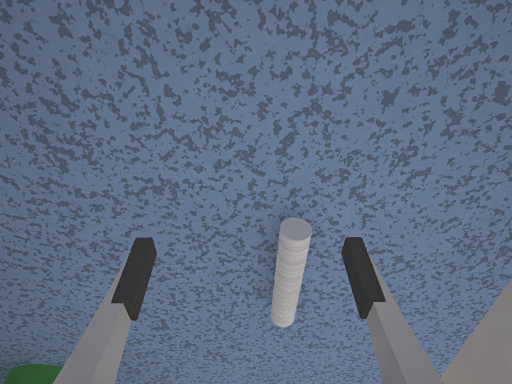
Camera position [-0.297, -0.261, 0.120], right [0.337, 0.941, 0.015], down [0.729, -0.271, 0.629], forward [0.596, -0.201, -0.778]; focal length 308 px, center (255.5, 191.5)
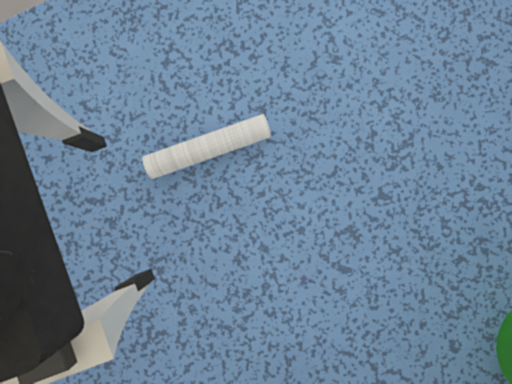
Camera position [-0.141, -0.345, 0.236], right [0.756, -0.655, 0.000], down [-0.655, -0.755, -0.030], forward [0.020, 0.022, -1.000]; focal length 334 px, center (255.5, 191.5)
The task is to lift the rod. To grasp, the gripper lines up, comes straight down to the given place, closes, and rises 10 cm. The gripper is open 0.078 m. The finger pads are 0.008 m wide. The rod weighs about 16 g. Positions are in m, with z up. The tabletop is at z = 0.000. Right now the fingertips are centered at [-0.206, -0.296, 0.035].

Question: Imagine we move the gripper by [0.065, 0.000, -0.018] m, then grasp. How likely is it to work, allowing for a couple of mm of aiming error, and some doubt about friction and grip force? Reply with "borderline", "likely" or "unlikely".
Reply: unlikely

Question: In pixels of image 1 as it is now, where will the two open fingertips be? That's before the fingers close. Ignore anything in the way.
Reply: [221, 290] and [354, 290]

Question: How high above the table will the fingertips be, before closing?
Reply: 0.016 m
